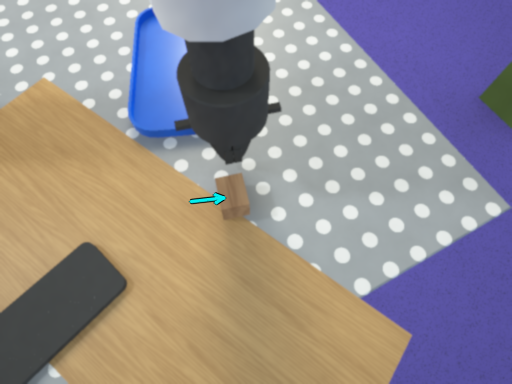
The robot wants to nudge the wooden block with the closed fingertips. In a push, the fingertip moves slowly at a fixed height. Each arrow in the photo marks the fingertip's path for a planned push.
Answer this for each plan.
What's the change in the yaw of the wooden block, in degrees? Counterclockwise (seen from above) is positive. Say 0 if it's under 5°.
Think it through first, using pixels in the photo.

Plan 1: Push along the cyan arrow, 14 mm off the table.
Center of mass: (232, 196)
Path: (191, 201) to (223, 197)
The line of the push goes through the center of mass.
That leaves almost no lever to turn it.
Answer: 0
